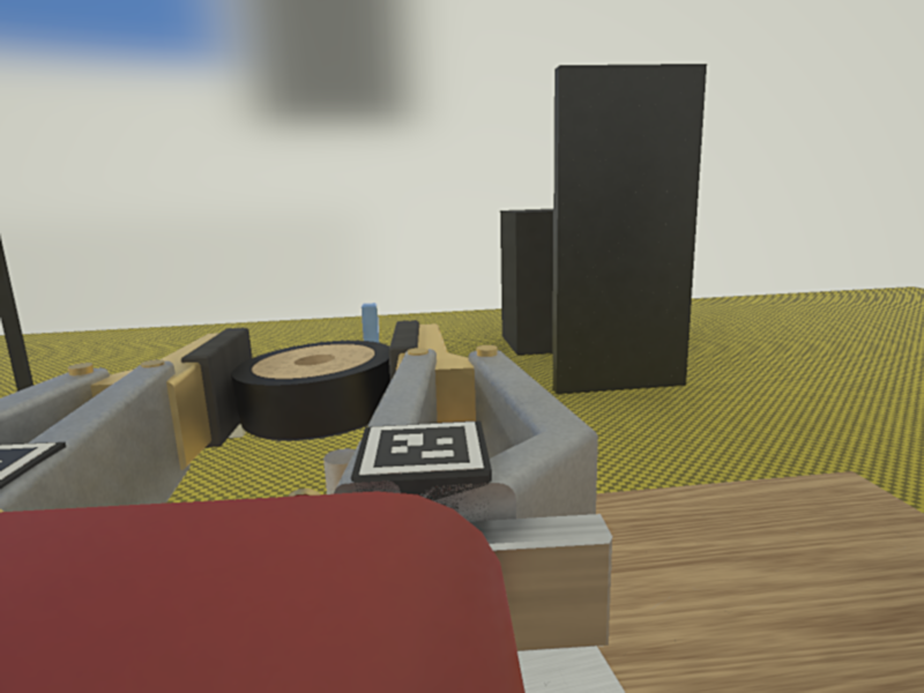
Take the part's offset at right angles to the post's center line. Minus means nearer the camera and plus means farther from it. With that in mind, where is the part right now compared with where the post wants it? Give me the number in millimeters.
+3.5 mm

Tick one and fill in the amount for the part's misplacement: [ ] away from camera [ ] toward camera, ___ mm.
Away from camera, 3.5 mm

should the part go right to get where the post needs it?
yes

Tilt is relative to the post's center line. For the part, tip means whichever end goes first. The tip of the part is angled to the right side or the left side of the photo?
It is angled to the right side.

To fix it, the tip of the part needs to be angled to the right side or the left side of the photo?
It needs to be angled to the left side.
